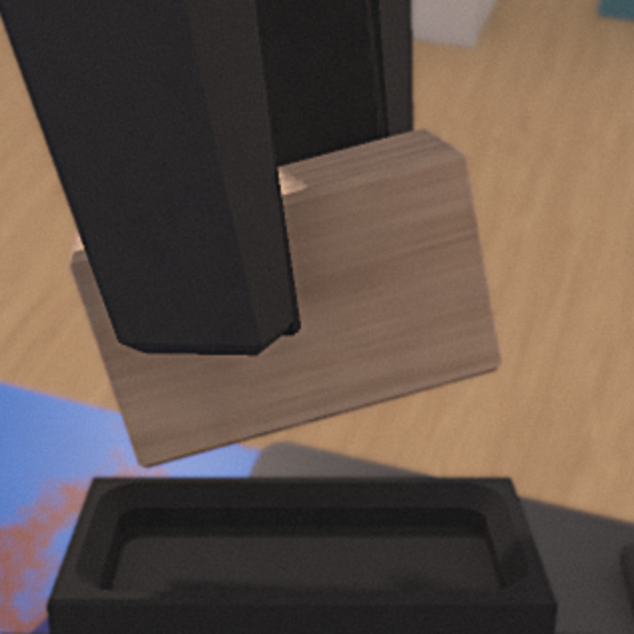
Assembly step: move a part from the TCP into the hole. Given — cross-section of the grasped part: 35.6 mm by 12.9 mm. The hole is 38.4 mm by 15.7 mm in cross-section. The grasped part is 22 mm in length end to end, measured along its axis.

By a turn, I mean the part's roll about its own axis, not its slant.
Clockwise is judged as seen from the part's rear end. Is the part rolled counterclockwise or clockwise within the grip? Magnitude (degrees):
Counterclockwise, 32 degrees
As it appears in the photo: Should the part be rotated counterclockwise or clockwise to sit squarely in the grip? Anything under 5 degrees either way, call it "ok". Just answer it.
Clockwise
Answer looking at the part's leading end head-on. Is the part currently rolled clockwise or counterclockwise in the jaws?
Clockwise
